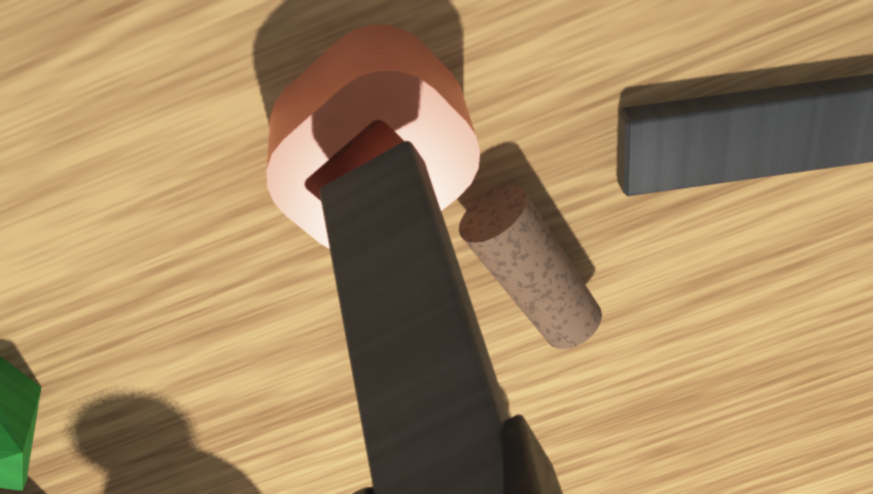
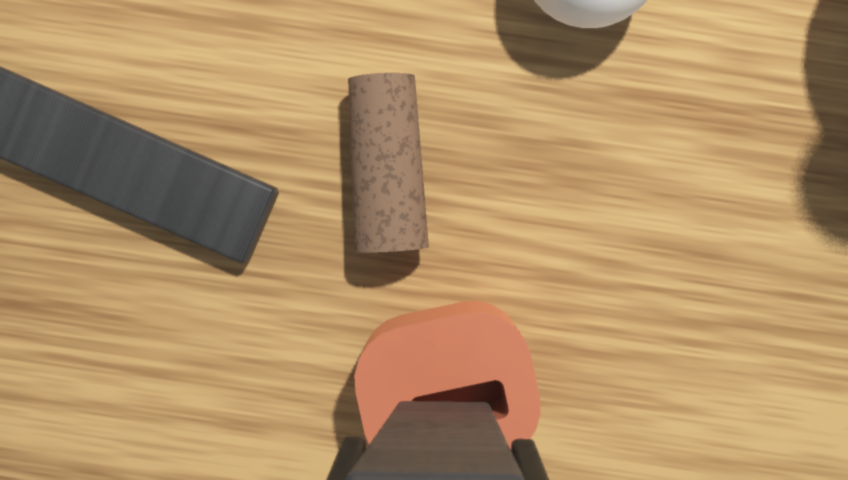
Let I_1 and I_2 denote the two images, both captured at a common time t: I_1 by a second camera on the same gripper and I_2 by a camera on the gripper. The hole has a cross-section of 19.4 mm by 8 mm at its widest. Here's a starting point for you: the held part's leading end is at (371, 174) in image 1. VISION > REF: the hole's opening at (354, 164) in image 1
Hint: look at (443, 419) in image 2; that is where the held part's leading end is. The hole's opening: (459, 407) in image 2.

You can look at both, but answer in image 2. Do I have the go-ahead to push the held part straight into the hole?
No. Tilt the held part's back end 8° toward the bottom of the picture, pivoting on its tip. Turn it 13° anticlockwise, as seen from its back end. Shift the held part 3.4 mm to the right and 0.5 mm toward the top of the picture. Then slide it straight in.
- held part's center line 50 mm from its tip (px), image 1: (428, 397)
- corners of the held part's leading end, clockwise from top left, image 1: (322, 188), (406, 141), (420, 161), (338, 207)
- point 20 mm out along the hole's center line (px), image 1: (359, 226)
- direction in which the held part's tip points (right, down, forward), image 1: [-0.20, -0.65, 0.73]
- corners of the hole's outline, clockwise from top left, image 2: (408, 398), (502, 378), (510, 416), (417, 436)
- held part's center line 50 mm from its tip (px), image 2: (440, 455)
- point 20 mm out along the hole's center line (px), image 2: (463, 432)
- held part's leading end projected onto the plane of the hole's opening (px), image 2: (442, 410)
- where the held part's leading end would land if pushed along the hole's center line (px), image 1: (369, 153)
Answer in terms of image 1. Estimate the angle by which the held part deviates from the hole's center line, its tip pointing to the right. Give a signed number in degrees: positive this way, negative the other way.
-5
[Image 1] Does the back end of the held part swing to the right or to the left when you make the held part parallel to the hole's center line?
left
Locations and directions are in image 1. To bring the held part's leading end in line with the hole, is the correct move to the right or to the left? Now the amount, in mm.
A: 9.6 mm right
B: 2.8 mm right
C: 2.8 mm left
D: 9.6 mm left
C
